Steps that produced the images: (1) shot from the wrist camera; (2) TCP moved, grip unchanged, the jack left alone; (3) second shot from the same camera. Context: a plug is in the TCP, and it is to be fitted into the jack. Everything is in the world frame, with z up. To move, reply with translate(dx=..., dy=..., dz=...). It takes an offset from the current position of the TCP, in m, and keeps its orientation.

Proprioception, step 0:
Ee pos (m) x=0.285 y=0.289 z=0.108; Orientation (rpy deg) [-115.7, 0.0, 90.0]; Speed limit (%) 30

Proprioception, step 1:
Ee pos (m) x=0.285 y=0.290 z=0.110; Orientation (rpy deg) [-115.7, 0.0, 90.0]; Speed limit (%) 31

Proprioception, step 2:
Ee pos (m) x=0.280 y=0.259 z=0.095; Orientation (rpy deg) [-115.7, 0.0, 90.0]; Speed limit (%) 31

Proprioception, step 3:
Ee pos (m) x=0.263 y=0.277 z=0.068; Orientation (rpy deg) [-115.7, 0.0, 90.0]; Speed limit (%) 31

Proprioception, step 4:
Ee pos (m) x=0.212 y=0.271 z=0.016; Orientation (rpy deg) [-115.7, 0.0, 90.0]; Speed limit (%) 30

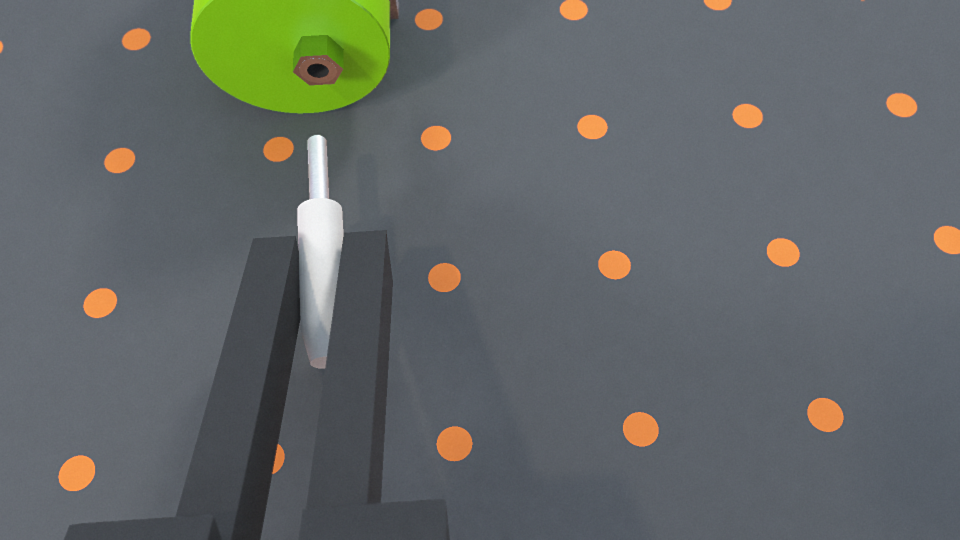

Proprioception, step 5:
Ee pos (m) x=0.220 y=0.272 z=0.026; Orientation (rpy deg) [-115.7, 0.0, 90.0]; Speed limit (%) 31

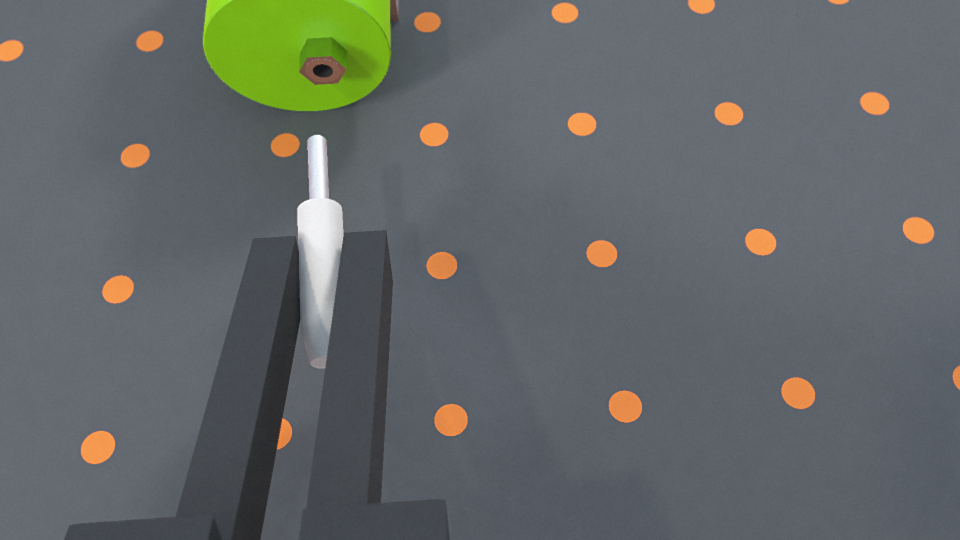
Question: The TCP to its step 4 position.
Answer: translate(dx=-0.008, dy=-0.001, dz=-0.010)
